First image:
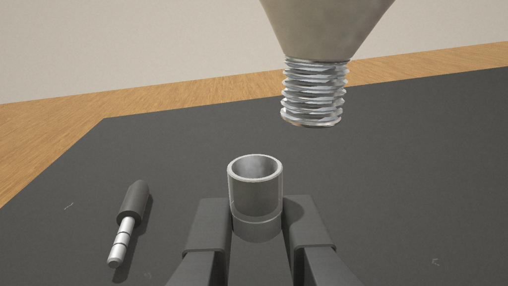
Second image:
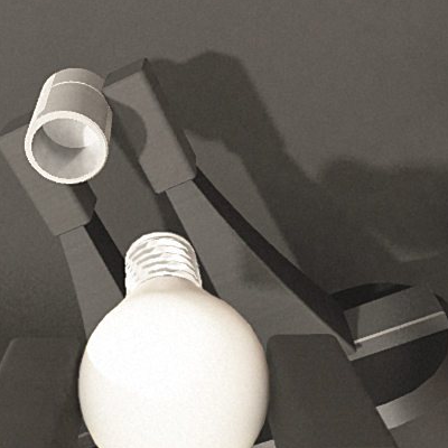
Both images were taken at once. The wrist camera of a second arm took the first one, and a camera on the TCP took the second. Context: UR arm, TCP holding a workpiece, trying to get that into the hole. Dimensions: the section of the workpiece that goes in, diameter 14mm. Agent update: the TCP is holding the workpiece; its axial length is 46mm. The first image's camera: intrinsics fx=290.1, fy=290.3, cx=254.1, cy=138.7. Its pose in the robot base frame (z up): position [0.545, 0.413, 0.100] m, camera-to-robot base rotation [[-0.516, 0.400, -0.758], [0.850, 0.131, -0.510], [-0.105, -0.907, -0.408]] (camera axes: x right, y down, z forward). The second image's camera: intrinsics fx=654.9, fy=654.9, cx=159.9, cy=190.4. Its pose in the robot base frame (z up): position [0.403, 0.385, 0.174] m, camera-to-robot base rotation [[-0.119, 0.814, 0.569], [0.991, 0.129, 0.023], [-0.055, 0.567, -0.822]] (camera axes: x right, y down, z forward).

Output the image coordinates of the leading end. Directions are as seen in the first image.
(310, 117)
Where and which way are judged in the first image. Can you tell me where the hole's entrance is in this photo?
(254, 166)
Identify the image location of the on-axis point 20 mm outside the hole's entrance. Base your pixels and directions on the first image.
(252, 106)
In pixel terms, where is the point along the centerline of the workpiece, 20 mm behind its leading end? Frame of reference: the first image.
(320, 23)
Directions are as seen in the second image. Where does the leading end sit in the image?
(160, 258)
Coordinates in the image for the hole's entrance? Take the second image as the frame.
(66, 149)
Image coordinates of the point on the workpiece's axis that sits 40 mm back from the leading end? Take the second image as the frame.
(179, 429)
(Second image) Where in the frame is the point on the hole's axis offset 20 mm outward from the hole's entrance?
(54, 201)
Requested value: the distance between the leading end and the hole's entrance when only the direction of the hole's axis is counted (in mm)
23 mm
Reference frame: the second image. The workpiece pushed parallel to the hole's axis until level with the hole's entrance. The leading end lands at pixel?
(160, 194)
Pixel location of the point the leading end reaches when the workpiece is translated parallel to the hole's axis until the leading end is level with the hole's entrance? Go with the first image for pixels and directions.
(306, 200)
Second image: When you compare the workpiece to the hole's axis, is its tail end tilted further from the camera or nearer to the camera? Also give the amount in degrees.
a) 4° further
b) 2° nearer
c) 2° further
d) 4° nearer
b
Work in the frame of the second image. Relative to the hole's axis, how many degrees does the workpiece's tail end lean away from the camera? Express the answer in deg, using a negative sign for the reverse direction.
-2
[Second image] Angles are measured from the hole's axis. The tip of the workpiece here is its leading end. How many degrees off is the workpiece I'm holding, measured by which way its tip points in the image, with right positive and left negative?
-3°
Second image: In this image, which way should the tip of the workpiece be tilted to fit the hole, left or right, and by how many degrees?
Right, 3 degrees
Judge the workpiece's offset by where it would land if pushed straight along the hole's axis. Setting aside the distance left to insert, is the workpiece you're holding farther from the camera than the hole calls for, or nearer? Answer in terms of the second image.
Farther
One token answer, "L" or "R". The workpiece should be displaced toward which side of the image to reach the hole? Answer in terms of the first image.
L
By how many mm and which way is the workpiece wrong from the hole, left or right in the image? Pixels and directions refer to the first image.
15 mm right
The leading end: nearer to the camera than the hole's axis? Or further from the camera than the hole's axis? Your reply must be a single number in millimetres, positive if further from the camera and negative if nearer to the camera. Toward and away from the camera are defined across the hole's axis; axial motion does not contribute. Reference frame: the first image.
-18
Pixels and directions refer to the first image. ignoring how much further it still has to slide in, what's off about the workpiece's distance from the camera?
it's too close
